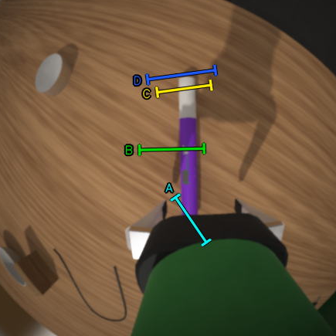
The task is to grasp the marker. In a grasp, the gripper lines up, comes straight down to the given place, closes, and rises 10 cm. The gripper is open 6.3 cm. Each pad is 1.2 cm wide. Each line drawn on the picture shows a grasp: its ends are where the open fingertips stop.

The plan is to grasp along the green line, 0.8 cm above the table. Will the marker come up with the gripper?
Yes
